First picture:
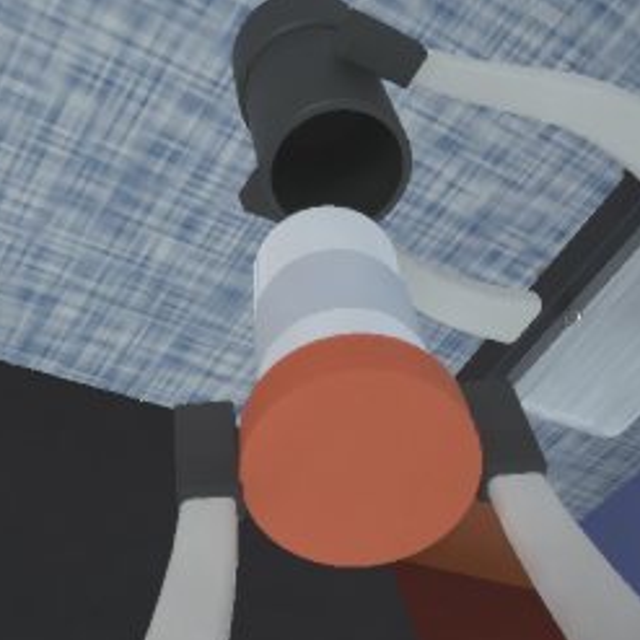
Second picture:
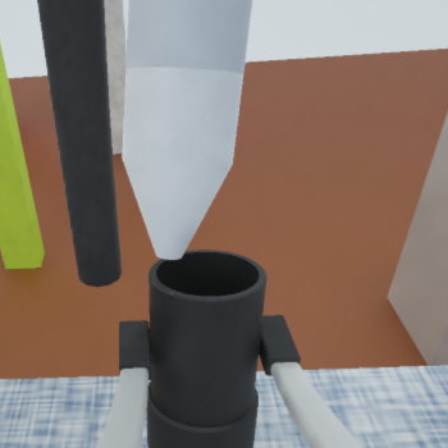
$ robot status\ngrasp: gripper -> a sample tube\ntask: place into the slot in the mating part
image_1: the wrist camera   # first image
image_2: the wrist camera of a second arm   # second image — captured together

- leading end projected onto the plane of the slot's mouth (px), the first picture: (312, 213)
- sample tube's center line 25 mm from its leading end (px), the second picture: (177, 156)

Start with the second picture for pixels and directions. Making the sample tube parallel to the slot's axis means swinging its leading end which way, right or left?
right

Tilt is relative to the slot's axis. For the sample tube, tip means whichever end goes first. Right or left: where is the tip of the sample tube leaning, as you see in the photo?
left
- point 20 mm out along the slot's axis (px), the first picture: (352, 221)
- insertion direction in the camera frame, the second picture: [0.04, 0.87, 0.49]
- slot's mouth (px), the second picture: (206, 272)
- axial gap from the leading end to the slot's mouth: 5 mm

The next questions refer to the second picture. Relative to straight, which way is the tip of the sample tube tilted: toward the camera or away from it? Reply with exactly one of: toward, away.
toward

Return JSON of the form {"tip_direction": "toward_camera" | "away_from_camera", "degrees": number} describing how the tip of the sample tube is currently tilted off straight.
{"tip_direction": "toward_camera", "degrees": 8}
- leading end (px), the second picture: (169, 256)
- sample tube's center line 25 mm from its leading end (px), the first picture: (325, 276)
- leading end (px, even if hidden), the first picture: (316, 226)
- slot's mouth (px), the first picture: (336, 172)
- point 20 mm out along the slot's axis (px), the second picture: (210, 199)
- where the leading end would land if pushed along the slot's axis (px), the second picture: (169, 274)
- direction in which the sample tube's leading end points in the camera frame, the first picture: [0.03, -0.53, 0.85]

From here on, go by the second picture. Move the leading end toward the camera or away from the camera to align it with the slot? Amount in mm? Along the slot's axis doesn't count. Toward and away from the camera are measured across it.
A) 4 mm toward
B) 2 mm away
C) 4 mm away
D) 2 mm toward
B

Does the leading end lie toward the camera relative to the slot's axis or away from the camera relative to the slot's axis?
toward

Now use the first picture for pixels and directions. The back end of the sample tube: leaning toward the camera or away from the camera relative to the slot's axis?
toward
